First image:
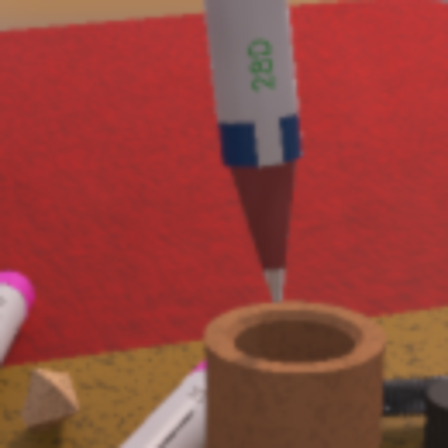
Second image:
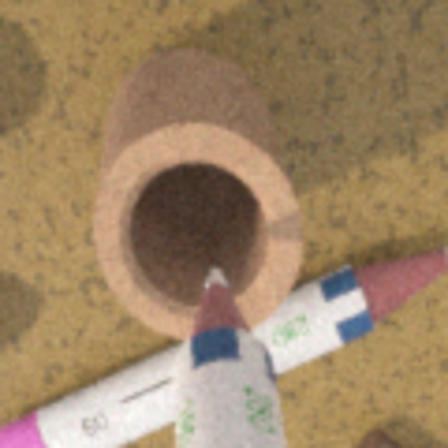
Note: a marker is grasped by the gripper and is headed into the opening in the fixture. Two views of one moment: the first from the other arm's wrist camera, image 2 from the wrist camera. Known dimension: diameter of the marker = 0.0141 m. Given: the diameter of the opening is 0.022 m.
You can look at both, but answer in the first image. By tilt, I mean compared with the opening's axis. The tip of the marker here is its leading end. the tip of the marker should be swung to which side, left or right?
left
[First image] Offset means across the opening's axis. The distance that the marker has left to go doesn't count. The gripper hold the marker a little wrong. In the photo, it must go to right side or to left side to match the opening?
Right side
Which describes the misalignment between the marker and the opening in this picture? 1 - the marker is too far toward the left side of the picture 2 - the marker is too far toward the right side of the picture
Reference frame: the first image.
1
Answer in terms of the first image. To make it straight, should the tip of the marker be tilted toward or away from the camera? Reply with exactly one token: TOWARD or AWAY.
AWAY
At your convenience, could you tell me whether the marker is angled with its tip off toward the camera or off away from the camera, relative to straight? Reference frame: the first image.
Toward
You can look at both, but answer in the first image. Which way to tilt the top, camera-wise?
Toward the camera.
